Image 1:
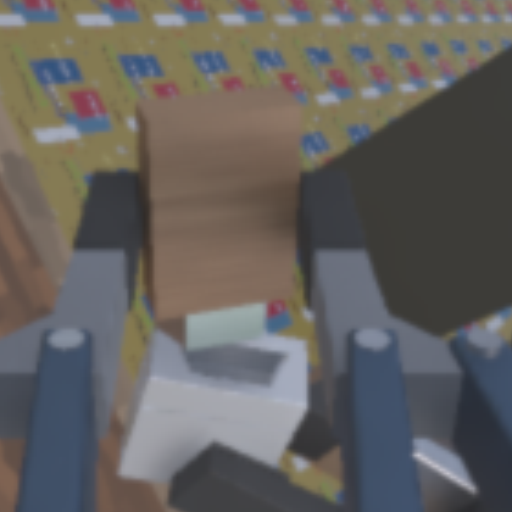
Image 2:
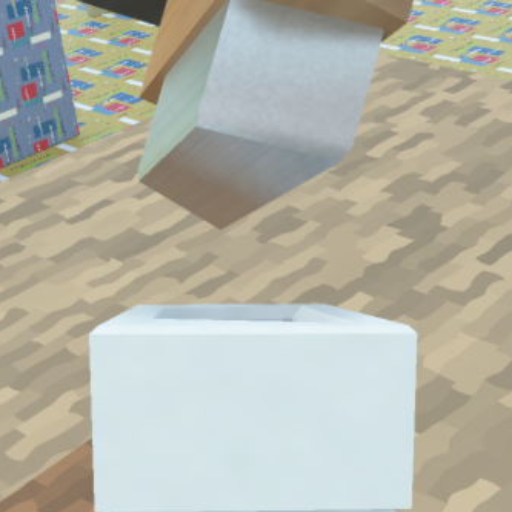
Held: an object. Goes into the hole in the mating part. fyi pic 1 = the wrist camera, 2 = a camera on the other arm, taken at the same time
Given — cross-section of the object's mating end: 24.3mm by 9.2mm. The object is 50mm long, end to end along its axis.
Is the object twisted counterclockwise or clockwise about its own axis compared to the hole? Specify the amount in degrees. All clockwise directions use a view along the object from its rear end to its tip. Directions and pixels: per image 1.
Counterclockwise, 17.1°

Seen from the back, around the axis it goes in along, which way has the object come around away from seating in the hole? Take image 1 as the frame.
Counterclockwise

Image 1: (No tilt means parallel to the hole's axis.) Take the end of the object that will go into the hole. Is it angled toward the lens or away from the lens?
Toward the lens

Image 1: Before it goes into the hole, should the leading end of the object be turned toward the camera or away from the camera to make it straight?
away

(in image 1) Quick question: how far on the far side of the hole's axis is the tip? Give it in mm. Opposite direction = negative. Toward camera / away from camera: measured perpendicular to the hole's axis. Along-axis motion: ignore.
-3

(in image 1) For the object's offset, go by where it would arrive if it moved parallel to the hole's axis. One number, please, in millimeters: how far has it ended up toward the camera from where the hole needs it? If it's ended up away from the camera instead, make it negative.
+3 mm

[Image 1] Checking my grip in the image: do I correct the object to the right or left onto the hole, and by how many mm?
Right, 4 mm

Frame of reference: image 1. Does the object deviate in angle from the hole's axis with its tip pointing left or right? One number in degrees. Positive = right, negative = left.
17.5

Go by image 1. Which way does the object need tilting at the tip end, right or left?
Left

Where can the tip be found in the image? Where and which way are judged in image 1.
(218, 332)

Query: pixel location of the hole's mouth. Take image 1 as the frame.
(231, 358)

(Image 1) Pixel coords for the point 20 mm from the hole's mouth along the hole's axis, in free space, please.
(255, 299)

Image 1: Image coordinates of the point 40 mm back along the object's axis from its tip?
(218, 151)

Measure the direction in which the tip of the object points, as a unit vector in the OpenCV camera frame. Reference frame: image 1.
[0.00, 0.88, 0.48]

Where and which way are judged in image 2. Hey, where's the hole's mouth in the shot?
(241, 312)

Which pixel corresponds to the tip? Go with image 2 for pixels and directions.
(219, 179)

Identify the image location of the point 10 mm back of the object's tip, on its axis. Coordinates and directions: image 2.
(255, 53)

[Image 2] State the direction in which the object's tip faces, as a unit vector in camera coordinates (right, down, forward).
[-0.26, 0.96, -0.08]

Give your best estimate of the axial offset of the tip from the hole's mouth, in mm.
10 mm

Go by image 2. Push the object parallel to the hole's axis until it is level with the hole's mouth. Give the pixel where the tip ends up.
(220, 309)

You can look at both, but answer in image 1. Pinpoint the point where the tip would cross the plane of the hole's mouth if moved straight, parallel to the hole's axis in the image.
(207, 359)

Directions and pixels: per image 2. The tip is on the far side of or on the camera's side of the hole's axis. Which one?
Far side

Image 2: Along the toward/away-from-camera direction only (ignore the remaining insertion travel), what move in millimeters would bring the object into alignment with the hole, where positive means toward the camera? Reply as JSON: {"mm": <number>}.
{"mm": 5}

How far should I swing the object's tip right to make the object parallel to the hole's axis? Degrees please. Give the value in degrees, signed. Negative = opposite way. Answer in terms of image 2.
15.7

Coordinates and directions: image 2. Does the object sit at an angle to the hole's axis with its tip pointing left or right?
Left
